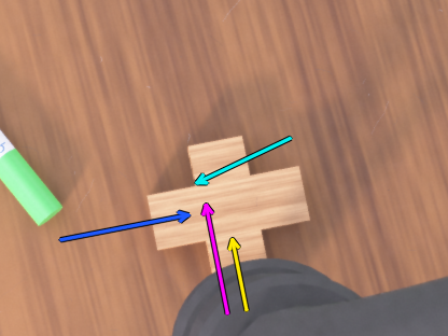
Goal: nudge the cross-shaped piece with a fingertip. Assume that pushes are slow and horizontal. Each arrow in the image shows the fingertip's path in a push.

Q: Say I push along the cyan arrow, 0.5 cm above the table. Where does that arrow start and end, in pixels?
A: From (290, 138) to (197, 182)

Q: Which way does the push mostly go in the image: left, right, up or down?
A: left

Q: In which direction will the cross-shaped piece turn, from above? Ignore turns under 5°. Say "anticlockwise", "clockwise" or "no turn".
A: anticlockwise
